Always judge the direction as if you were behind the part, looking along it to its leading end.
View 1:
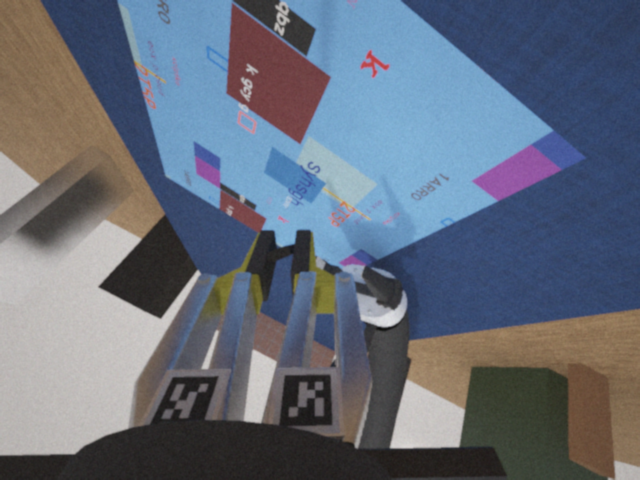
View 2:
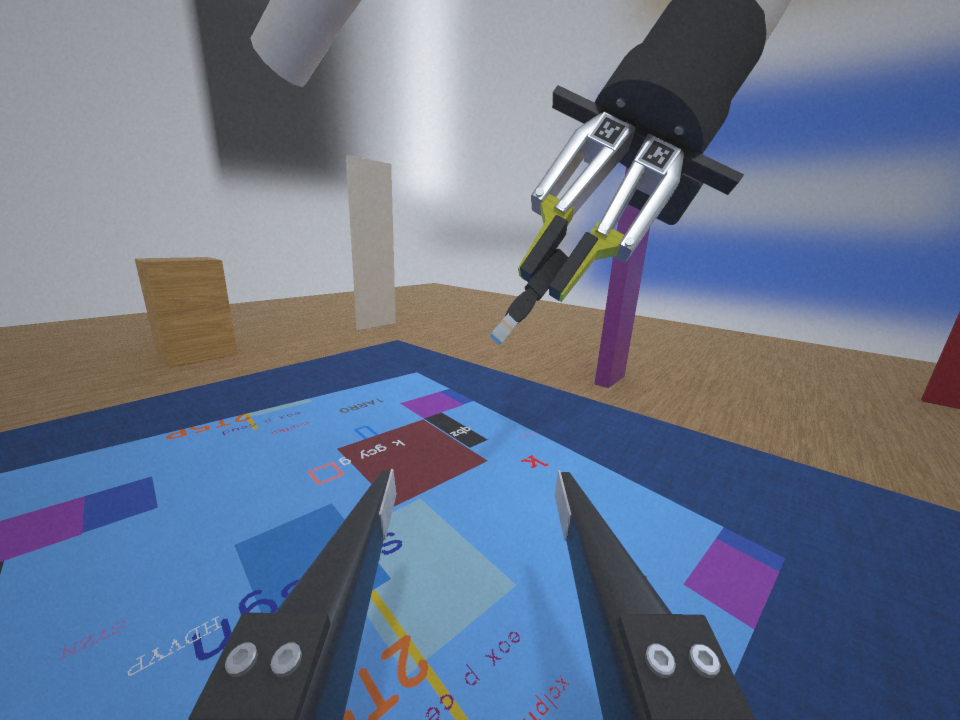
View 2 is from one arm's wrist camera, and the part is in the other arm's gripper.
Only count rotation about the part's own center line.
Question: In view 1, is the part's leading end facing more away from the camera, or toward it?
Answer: away
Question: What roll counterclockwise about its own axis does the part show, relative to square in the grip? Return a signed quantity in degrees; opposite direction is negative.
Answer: 20
